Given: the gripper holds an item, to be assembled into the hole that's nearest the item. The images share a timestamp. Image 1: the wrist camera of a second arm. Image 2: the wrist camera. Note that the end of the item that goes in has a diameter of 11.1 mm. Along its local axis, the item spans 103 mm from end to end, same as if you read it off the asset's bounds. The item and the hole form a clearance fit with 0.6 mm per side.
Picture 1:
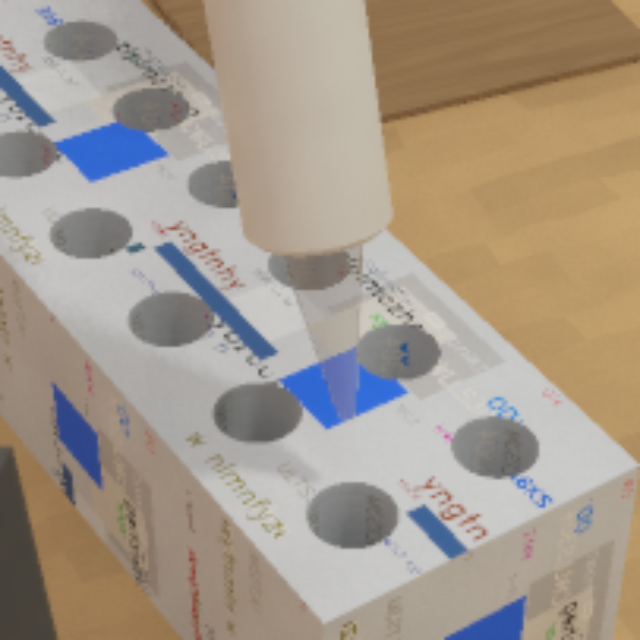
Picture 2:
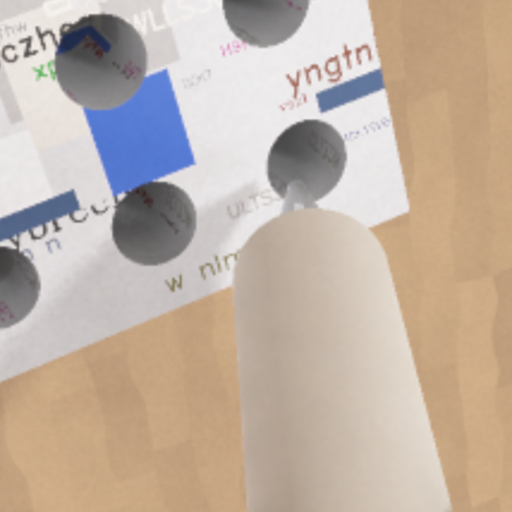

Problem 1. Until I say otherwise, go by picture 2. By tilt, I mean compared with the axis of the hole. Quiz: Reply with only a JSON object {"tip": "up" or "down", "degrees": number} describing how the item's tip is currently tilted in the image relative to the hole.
{"tip": "up", "degrees": 2.0}

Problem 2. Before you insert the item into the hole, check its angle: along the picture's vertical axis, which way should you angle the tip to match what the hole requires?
Down

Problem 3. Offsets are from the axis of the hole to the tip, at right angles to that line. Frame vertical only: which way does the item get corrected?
Toward the bottom

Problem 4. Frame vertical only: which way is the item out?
Toward the top

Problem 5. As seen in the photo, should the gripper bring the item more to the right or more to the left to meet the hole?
It should bring it more to the right.

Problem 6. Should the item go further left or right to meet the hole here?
right

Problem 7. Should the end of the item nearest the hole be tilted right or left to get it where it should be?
left

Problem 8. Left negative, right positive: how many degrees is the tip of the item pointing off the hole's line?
18.4°
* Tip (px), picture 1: (347, 416)
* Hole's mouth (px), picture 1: (352, 514)
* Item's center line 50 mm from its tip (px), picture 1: (290, 42)
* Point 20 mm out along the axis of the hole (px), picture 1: (354, 403)
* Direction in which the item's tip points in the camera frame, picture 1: [0.08, 0.88, 0.47]
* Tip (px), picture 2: (296, 187)
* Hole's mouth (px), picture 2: (306, 162)
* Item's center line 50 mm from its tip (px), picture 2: (327, 381)
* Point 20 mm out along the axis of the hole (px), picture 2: (365, 213)
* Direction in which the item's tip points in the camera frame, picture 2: [-0.09, -0.59, 0.80]
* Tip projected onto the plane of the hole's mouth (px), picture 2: (264, 158)
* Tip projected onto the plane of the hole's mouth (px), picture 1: (346, 479)

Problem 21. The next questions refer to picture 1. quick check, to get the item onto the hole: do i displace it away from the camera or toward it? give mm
toward the camera, 6.5 mm

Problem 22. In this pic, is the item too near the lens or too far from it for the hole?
Too far
